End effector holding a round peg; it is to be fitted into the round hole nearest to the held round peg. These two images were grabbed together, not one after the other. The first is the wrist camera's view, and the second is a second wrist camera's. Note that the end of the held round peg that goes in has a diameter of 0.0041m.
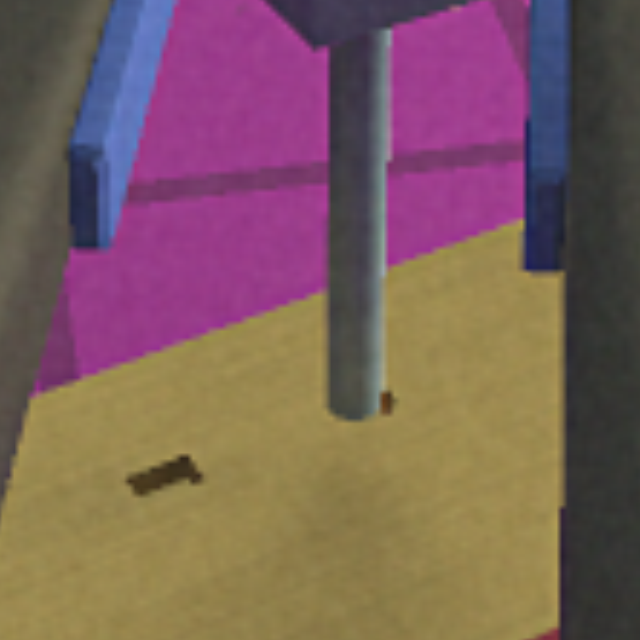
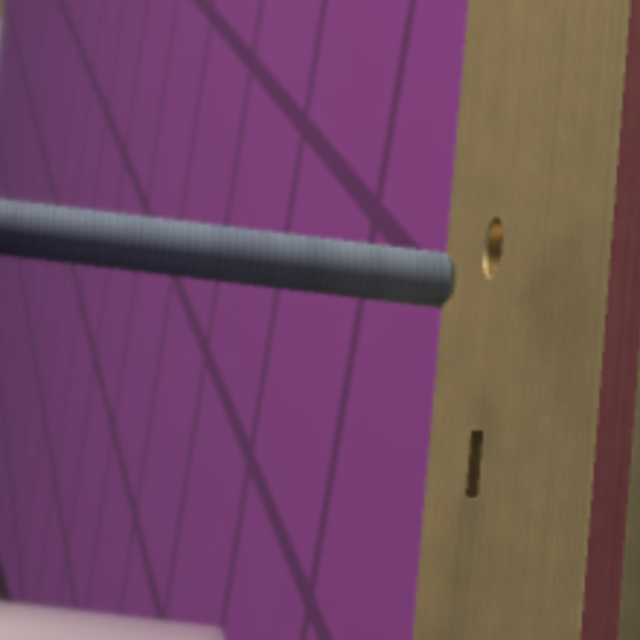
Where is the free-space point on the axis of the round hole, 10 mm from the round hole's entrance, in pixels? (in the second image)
(362, 232)

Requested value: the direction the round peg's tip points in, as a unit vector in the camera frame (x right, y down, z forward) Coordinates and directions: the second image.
[0.99, 0.12, 0.03]

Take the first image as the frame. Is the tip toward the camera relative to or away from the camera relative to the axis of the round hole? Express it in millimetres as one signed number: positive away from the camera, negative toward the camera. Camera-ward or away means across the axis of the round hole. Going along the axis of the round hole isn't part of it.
-5.3

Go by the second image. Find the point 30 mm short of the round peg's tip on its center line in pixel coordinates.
(45, 232)

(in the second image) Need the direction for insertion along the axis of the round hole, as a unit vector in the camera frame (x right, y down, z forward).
[0.99, 0.12, 0.03]

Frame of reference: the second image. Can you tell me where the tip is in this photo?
(449, 281)

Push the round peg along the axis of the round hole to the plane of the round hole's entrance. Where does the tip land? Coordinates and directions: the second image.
(506, 288)

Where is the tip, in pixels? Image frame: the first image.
(353, 406)

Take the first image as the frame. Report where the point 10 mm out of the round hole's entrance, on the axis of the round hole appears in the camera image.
(364, 296)

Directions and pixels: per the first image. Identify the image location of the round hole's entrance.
(362, 402)

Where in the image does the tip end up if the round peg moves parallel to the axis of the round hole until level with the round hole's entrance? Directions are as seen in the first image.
(352, 451)

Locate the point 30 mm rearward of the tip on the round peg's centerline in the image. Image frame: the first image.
(359, 59)

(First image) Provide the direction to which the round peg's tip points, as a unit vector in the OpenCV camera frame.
[-0.04, 0.89, 0.45]

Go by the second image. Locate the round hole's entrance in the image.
(492, 247)
